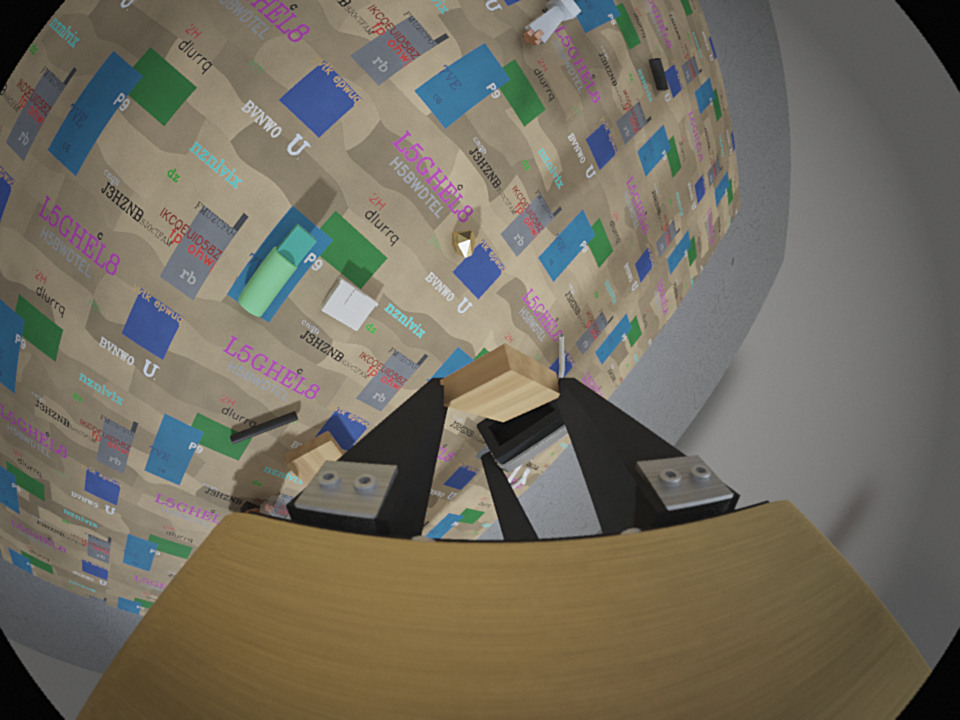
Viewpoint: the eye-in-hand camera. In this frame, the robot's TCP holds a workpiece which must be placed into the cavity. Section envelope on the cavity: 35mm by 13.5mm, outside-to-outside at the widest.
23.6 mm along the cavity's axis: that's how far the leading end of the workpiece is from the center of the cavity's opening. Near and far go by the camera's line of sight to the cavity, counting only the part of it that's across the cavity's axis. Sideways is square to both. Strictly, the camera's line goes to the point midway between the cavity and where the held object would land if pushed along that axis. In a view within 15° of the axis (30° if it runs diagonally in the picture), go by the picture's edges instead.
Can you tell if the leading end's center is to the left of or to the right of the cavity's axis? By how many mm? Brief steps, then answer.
Leading end at x=529, y=398, cavity at x=521, y=418
Gap along the axis ≈ 23.6 mm
Pushed straight in, it lands at x=538, y=417
Its miss has a component of 15.8 px right
Scale that way ≈ 1.89 px/mm
Offset = 15.8 / 1.89 = 8.4 mm
So: Right, 8.4 mm

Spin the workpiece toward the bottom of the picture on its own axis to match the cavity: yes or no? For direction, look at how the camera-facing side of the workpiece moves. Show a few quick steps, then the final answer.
Across its leading end, its midline runs from x=526, y=387 to x=532, y=409
Matched to the cavity, that would run from x=523, y=389 to x=535, y=407
So it's rolled about 20° toward the bottom of the picture
So: No

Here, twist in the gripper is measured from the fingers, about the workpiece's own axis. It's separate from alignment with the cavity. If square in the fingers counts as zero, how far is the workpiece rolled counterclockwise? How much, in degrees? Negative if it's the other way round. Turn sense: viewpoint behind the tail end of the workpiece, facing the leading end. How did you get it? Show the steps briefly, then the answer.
Across its leading end, its midline runs from x=526, y=387 to x=532, y=409
Square in the fingers, that would run from x=528, y=386 to x=529, y=410
So it's rolled about 14° counterclockwise
So: 14

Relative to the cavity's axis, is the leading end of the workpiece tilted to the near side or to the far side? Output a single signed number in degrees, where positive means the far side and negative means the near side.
1

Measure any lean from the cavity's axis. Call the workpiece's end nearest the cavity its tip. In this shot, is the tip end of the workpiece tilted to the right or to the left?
It's tilted to the right.

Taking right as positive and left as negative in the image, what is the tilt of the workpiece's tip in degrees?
22°

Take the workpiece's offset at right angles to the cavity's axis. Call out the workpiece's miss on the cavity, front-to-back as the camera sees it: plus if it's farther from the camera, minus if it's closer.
-4.0 mm

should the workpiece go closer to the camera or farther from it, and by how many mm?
farther from the camera, 4.0 mm
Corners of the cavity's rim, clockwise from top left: x=487, y=426, x=541, y=391, x=555, y=409, x=499, y=446
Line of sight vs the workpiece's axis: 33°
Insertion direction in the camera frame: [0.33, 0.52, 0.79]
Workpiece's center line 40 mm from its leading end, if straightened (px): x=506, y=352
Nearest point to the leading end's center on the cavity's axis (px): x=510, y=400
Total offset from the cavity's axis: 9.2 mm
